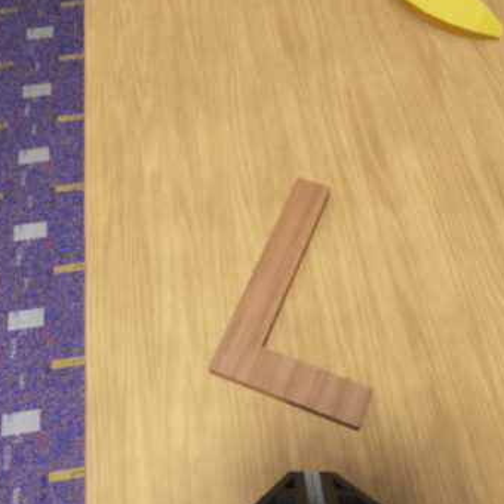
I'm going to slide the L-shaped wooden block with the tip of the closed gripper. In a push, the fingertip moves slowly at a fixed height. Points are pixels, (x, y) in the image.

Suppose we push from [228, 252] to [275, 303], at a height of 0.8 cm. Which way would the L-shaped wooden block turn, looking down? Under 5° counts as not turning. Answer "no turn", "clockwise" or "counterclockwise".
no turn
